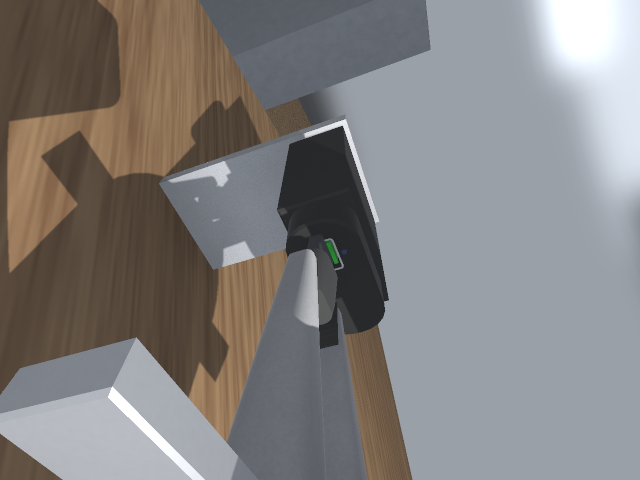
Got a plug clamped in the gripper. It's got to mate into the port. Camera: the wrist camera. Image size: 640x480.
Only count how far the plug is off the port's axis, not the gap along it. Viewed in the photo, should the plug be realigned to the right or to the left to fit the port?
Right

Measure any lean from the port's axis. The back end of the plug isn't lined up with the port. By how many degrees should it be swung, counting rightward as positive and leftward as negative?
+4°

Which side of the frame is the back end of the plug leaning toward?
Left

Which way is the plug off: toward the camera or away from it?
Toward the camera, 3.3 mm.
